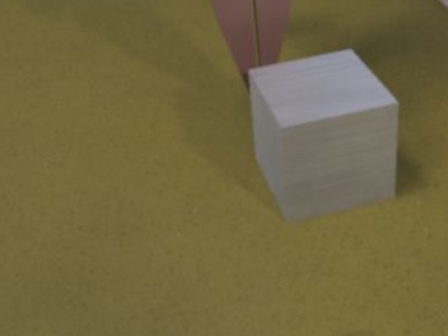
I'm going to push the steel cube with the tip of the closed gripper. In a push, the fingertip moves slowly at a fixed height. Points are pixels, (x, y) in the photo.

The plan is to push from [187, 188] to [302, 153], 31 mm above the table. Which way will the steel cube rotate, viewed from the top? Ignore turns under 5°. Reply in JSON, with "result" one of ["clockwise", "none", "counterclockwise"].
{"result": "counterclockwise"}
